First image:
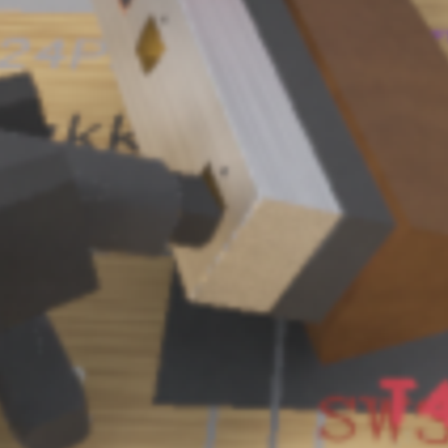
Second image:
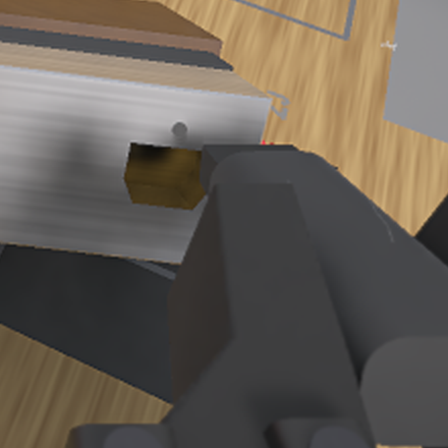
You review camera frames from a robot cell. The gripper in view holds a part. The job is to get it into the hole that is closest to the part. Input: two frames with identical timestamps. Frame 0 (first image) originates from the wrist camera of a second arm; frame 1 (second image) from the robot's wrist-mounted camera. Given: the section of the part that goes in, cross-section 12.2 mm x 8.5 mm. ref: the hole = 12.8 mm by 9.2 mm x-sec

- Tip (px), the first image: (204, 215)
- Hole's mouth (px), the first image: (206, 201)
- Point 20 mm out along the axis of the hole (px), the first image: (108, 180)
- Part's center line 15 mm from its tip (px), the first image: (126, 203)
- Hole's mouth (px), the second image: (168, 177)
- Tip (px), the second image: (243, 173)
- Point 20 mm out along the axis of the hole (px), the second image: (211, 235)
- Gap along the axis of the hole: 0.0050 m
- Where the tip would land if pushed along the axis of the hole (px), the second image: (231, 161)
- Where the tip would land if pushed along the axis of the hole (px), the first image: (228, 220)

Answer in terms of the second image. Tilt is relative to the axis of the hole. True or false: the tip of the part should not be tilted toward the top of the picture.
True

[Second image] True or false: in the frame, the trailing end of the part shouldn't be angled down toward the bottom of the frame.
True

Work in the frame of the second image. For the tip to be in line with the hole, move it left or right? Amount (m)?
0.0088 m left

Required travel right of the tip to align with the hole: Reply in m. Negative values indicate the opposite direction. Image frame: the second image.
-0.0088

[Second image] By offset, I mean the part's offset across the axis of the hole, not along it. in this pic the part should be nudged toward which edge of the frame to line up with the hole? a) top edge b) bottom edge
b

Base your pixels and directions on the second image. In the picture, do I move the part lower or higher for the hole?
Move it lower in the picture.

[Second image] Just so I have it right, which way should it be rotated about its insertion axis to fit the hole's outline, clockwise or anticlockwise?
Clockwise

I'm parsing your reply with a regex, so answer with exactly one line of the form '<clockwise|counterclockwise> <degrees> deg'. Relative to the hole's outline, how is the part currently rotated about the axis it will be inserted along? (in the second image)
counterclockwise 8 deg

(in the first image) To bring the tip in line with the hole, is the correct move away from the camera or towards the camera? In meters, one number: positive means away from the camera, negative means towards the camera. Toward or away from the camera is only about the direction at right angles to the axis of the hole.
0.0088

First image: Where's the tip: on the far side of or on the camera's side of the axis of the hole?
Camera's side

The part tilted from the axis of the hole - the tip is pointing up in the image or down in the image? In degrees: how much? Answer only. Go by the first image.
2° up

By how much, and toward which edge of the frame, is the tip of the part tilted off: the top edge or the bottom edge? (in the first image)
2° toward the top edge
